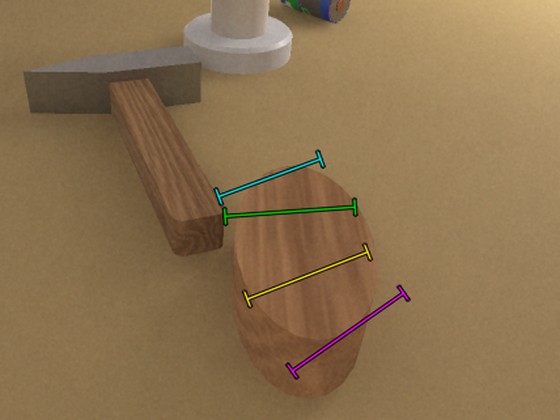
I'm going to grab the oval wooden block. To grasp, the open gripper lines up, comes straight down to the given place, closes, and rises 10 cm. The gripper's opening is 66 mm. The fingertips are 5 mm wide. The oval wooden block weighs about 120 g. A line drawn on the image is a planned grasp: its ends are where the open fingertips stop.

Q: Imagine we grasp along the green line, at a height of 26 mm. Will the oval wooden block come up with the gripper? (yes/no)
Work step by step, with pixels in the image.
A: Open fingertips: [225, 216] and [354, 207]
Way in: clear.
The fingers overlap it by 9 mm from their tips.
Width at the pads: 52 mm
Once gripped, the pads press on it about 15° from head-on.
Weight: about 120 g
Center of mass: [300, 267], 32 mm horizontally from the middle of where it's gripped
The pads can hold that.
Answer: yes
